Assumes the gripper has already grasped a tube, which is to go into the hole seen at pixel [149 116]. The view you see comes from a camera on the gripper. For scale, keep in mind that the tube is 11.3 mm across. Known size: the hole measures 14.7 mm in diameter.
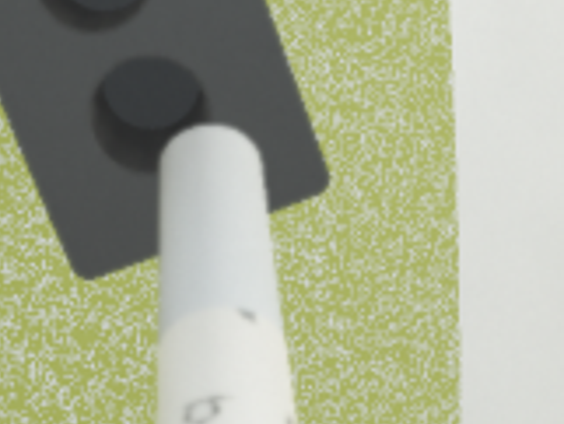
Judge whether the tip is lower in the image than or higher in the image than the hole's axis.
Lower

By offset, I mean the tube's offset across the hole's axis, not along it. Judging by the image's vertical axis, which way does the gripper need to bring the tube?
Up

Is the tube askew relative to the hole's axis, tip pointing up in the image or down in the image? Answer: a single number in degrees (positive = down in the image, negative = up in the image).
-20.0

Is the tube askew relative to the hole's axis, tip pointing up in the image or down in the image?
Up

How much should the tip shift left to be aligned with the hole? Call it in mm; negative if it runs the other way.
6.9

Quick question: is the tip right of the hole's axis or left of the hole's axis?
Right
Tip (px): (209, 163)
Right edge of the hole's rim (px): (208, 115)
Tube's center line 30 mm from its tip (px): (221, 348)
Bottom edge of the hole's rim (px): (150, 173)
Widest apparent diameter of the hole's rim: 118 px
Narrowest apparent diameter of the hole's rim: 115 px
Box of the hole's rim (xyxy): [90, 58, 208, 173]
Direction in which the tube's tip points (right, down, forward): [-0.05, -0.49, 0.87]

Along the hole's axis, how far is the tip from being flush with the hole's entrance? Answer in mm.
Can't tell exactly when looking along the axis: roughly 9 to 23 mm. A side view would settle it.
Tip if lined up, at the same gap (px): (147, 137)
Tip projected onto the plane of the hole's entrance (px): (205, 140)
